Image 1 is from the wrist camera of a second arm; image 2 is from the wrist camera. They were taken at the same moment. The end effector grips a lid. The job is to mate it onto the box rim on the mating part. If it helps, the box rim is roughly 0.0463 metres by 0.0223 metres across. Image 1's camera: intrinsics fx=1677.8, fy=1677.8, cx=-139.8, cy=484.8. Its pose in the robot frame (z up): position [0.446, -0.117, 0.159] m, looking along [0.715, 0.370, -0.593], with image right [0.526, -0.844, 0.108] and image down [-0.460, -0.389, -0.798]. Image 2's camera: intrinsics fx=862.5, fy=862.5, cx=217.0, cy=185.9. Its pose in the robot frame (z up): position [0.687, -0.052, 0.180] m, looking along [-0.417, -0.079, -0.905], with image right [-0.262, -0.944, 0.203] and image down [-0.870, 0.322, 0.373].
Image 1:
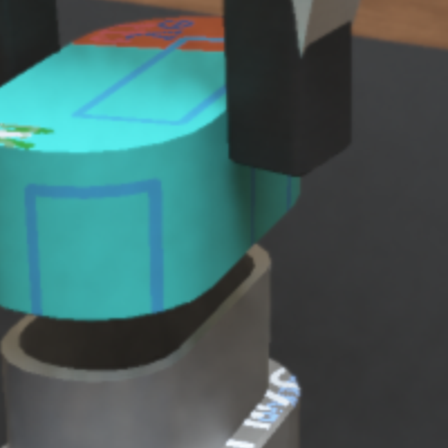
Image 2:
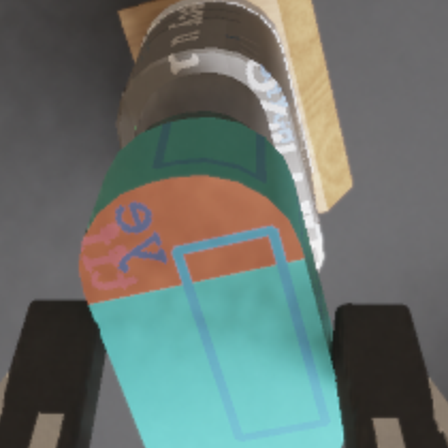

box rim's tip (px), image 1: (140, 300)
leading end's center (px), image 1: (141, 233)
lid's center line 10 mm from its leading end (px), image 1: (139, 152)
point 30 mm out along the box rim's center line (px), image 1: (133, 57)
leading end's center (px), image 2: (222, 276)
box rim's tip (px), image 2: (219, 245)
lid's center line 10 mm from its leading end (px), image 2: (220, 314)
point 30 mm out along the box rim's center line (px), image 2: (211, 362)
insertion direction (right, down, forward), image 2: [0.04, -0.44, 0.90]
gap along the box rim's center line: 0.009 m
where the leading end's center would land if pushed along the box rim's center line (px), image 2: (224, 246)
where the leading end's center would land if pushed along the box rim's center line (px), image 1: (143, 302)
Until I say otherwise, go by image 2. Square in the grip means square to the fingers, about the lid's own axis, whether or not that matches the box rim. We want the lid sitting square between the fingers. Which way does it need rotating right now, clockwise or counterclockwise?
It needs rotating clockwise, by 15.7°.
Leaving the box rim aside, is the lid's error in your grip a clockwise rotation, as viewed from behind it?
No
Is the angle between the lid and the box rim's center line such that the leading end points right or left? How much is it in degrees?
0.0 degrees
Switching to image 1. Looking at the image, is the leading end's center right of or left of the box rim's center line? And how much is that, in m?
0.000 m
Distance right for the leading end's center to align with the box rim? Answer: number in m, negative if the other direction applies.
0.000
